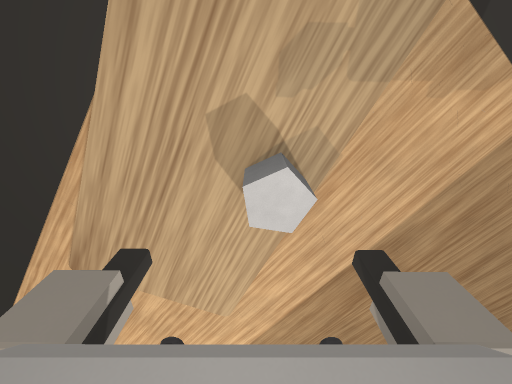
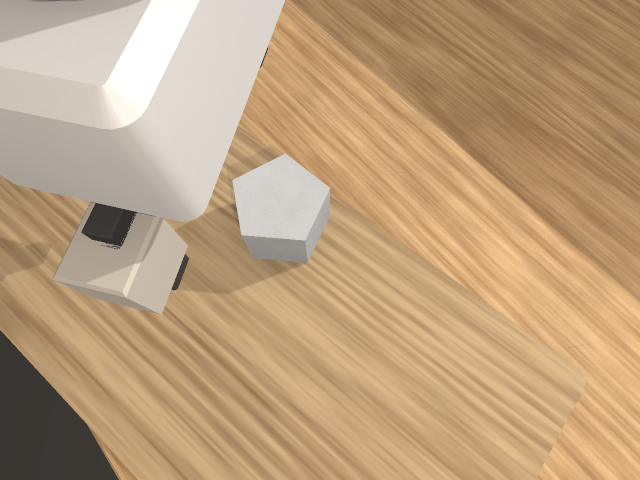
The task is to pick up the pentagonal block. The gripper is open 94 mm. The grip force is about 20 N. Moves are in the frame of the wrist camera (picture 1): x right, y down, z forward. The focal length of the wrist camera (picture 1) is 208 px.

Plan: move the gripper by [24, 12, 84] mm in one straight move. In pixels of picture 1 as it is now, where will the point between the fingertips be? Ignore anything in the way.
[282, 240]

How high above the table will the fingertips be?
47 mm

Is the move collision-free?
Yes.

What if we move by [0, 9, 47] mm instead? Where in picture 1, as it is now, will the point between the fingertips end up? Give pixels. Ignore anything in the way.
[253, 247]

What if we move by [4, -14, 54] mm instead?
[259, 214]

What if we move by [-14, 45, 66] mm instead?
[236, 288]

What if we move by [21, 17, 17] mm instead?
[292, 277]
